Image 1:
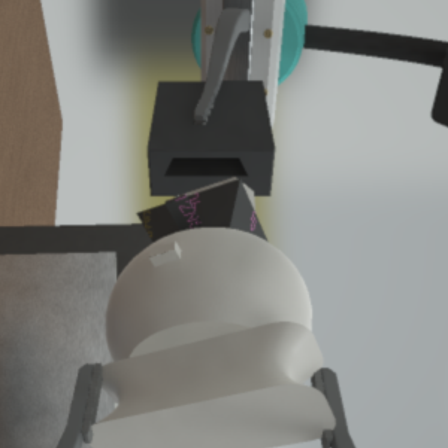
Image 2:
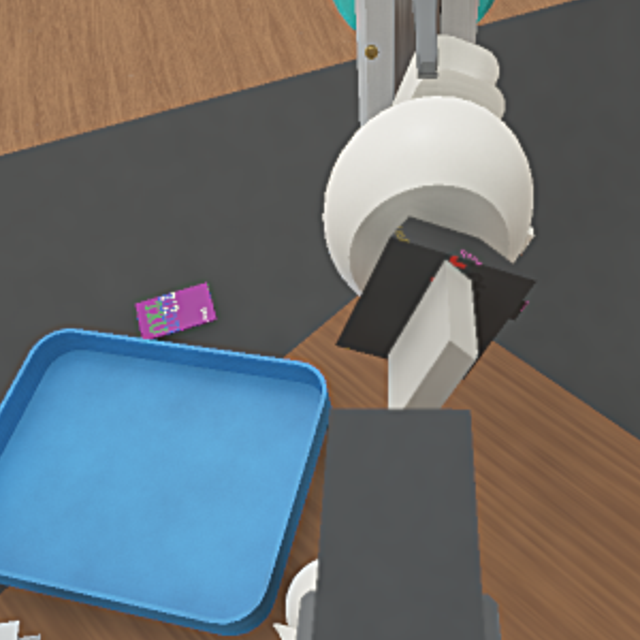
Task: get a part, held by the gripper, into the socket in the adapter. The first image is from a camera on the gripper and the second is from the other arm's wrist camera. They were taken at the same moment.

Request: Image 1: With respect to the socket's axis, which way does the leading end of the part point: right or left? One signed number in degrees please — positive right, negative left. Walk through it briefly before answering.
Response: Leading end at [207, 195]
50 mm back along its center line: [206, 294]
If it were straight, that would be at [206, 293]
The difference has a component of 0.2 px left
At about 3.41 px/mm, that's 0.2 / 3.41 = 0.1 mm
Its back end leans asin(0.1 / 50) = 0° that way
So: 0

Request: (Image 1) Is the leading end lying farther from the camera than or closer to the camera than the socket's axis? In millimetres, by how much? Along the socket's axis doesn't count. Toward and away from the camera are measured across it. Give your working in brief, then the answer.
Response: Image 1: leading end at [207, 195], socket at [205, 167]
Image 2: leading end at [433, 391], socket at [417, 493]
Let g be the gap along the axis, d the offset away from image 1's camera, and s the offset to the right in image 1
s ≈ 0.5 mm
In image 1 it looks 10.1 mm out along the axis: 0.53 g + 0.85 d = 10.1
In image 2 it looks 21.3 mm out along the axis: 0.85 g + 0.01 d + 0.53 s = 21.3
Solving: g = 24.8 mm, d = -3.6 mm
So: Closer, 3.6 mm

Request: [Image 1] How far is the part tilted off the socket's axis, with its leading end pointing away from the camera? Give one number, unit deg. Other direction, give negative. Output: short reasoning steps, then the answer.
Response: Leading end at [207, 195]
50 mm back along its center line: [206, 294]
If it were straight, that would be at [206, 293]
The difference has a component of 1.4 px farther from the camera
At about 2.4 px/mm, that's 1.4 / 2.4 = 0.6 mm
Its back end leans asin(0.6 / 50) = 1° that way, so its leading end points closer to the camera
So: -1

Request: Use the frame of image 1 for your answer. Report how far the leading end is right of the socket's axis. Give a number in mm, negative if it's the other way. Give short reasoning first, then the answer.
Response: Leading end at [207, 195], socket at [205, 167]
Gap along the axis ≈ 24.8 mm
Pushed straight in, it lands at [207, 159]
Its miss has a component of 1.3 px right
Scale that way ≈ 2.51 px/mm
Offset = 1.3 / 2.51 = 0.5 mm
So: 0.5

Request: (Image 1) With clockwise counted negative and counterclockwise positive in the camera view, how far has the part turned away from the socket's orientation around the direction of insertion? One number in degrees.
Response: +22°
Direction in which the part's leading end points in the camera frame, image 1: [0.05, -0.65, 0.76]
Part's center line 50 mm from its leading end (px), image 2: [427, 236]
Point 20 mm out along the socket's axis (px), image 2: [416, 410]
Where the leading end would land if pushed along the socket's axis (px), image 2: [436, 491]

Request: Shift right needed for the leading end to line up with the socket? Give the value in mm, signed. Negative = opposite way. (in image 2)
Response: -3.6

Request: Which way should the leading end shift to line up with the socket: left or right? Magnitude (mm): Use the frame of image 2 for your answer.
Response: Left, 3.6 mm
